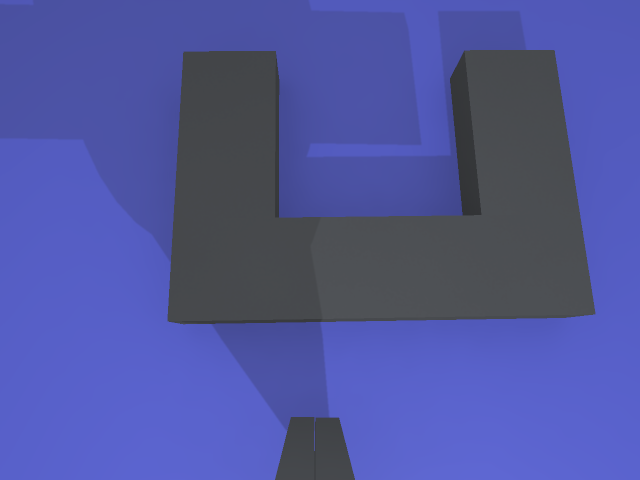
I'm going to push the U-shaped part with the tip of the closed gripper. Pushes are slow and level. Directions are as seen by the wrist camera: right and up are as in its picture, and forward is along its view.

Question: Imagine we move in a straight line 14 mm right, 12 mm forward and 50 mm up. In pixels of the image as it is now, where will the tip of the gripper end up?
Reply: [367, 233]

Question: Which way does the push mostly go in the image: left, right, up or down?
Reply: up

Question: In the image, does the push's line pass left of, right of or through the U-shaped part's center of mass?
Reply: Through it

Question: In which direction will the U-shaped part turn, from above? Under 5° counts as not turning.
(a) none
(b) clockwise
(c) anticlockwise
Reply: a
